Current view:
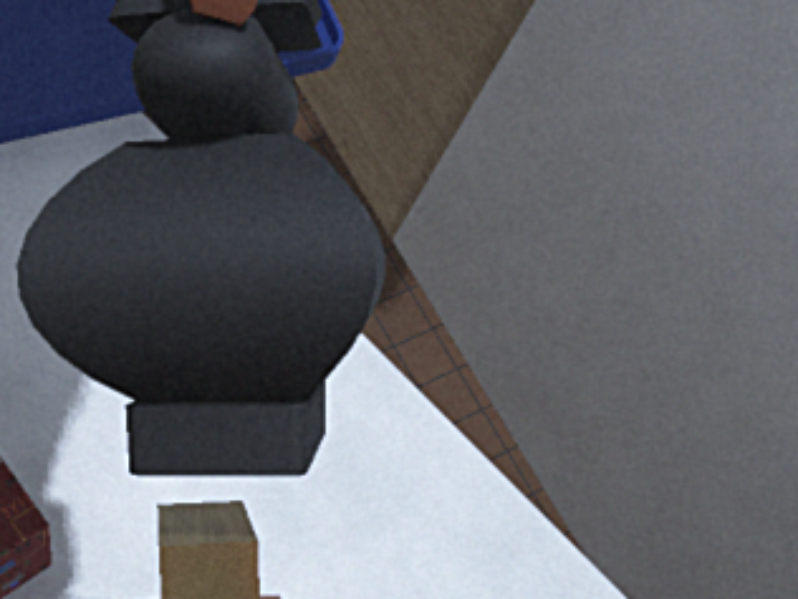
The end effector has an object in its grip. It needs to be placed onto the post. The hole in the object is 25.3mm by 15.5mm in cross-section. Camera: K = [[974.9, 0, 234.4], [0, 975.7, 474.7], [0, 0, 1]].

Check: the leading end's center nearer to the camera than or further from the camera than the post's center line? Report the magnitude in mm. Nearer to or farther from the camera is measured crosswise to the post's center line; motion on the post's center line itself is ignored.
Nearer, 4.5 mm
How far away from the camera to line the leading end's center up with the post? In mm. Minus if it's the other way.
4.5
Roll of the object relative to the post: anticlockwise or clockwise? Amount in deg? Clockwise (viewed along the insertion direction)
Clockwise, 15°
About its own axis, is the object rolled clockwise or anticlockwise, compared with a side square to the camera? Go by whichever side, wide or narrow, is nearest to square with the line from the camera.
Clockwise
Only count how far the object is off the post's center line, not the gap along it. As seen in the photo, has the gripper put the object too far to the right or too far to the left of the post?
It has put it too far to the right.
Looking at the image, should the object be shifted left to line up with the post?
Yes
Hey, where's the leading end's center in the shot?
(236, 451)
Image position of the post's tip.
(204, 521)
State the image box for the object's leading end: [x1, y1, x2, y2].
[126, 431, 327, 477]
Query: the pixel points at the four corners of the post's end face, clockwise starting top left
(157, 504), (242, 500), (258, 541), (158, 545)
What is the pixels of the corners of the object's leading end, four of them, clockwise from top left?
(126, 476), (182, 432), (327, 431), (306, 477)
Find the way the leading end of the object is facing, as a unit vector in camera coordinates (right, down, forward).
[0.03, 0.98, 0.21]
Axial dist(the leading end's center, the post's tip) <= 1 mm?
No
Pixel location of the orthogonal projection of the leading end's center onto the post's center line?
(201, 446)
